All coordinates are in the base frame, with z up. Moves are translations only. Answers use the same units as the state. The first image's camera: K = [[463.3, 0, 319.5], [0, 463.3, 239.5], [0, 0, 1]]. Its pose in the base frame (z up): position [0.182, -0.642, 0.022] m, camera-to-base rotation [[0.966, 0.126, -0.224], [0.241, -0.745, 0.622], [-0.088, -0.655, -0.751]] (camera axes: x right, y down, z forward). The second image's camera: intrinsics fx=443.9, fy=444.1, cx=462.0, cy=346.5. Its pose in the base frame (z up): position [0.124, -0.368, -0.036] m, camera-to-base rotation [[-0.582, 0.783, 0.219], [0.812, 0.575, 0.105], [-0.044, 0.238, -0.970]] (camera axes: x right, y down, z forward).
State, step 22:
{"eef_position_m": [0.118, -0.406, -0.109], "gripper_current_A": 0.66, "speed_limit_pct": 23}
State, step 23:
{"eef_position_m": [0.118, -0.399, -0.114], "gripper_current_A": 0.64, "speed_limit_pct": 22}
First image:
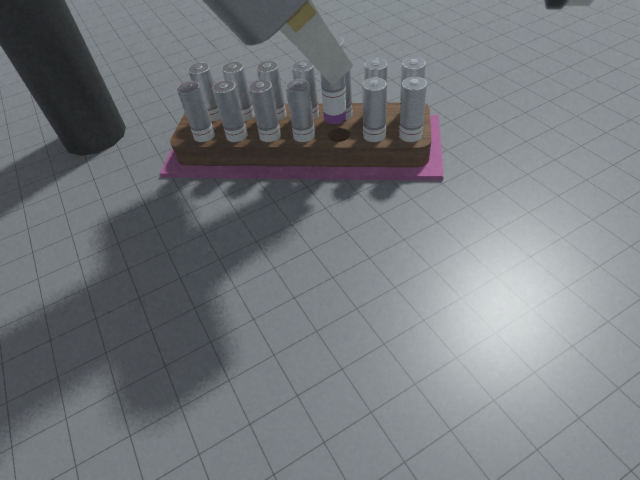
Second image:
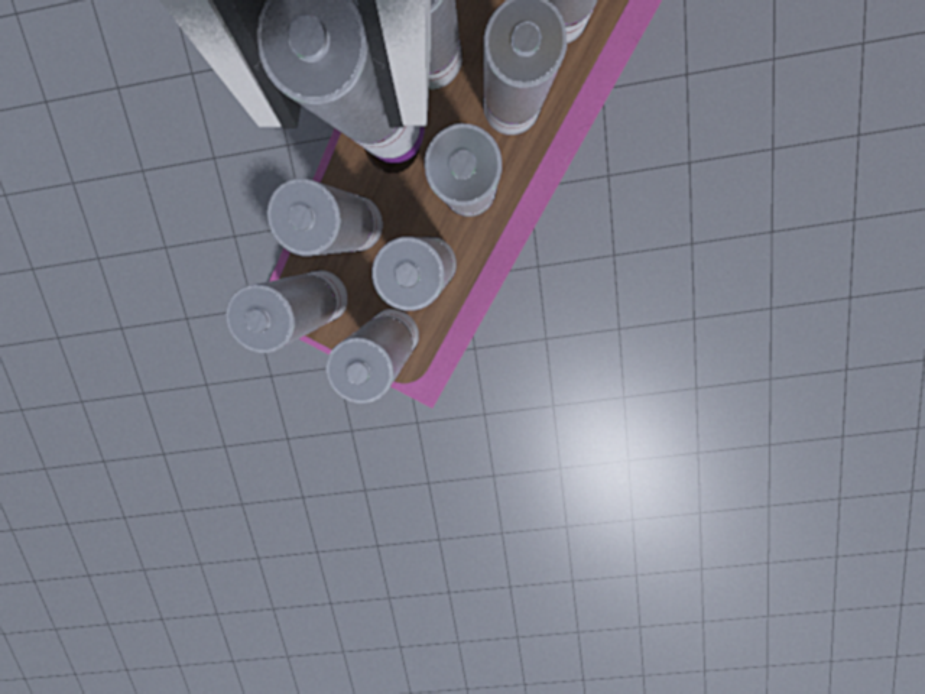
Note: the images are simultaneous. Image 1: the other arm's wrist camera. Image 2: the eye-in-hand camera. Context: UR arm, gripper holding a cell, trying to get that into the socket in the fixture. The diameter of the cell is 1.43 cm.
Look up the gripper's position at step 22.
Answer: [0.118, -0.406, -0.109]
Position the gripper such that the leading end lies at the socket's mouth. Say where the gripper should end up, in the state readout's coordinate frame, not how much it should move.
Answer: [0.120, -0.401, -0.126]
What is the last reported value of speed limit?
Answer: 22%
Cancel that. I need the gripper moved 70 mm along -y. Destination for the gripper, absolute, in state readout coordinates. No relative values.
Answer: [0.118, -0.469, -0.114]
